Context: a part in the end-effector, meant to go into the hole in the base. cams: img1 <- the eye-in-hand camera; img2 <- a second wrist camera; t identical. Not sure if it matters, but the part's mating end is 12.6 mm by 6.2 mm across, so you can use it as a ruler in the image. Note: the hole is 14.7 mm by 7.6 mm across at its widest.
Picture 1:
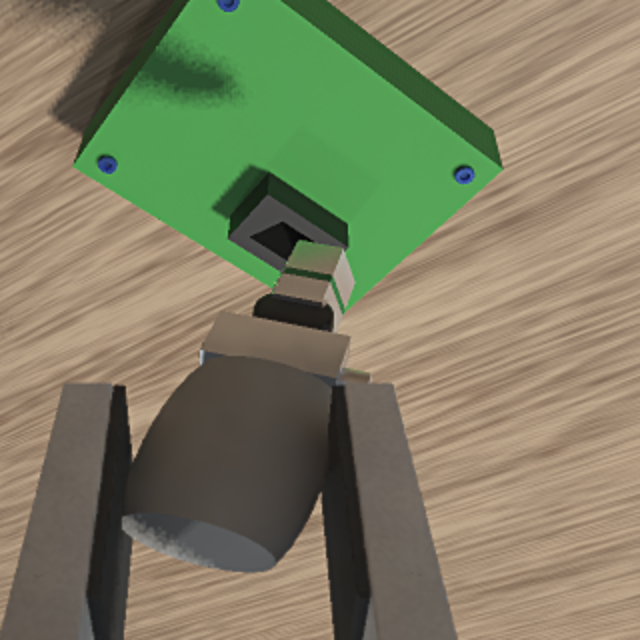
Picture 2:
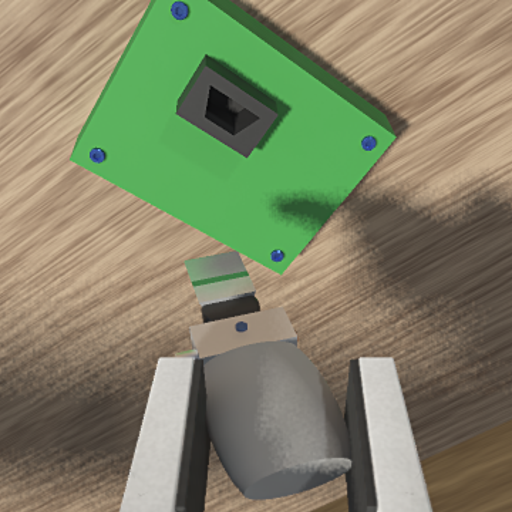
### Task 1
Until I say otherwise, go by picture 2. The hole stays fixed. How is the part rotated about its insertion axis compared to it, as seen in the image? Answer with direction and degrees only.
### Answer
counterclockwise 36 degrees

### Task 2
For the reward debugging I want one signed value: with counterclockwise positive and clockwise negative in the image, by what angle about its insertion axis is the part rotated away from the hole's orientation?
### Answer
36°

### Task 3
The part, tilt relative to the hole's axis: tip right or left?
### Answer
Left

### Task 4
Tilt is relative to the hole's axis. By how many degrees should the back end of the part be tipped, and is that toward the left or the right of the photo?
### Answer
14°, toward the left.

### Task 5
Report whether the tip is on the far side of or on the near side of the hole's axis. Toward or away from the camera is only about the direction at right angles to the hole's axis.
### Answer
Far side

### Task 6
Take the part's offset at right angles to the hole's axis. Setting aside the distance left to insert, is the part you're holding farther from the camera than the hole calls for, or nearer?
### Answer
Farther

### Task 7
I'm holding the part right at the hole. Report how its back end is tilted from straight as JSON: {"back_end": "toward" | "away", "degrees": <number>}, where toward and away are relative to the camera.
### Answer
{"back_end": "away", "degrees": 3}

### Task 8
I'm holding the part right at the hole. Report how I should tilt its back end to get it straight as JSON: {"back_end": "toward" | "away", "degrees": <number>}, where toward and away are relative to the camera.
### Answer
{"back_end": "toward", "degrees": 3}
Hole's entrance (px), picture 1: [288, 243]
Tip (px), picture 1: [320, 258]
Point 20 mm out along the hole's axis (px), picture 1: [284, 305]
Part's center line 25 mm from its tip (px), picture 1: [279, 351]
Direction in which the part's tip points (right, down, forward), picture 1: [0.29, -0.62, 0.72]
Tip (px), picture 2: [211, 265]
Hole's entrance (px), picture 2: [227, 114]
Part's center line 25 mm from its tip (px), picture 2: [240, 336]
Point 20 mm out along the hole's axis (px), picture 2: [229, 149]
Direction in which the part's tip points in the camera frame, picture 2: [-0.32, -0.66, 0.68]
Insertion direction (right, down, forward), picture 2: [-0.09, -0.65, 0.75]
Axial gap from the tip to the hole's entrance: 33 mm
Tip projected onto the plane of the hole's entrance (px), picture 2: [211, 195]
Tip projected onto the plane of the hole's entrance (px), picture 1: [321, 151]
